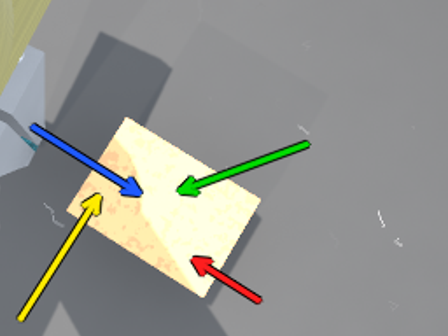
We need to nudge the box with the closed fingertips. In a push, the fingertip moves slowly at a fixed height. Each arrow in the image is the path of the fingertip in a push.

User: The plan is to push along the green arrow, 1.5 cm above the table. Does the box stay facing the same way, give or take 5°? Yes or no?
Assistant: Yes
